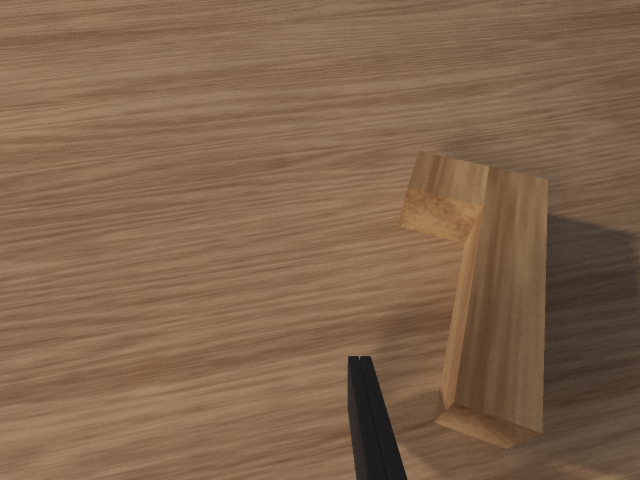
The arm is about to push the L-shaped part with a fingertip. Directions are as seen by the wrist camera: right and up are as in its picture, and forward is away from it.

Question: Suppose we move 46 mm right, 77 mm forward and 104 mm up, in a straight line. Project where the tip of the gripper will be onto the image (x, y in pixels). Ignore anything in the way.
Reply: [434, 125]

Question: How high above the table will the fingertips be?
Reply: 9 mm

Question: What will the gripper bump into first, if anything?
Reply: The L-shaped part
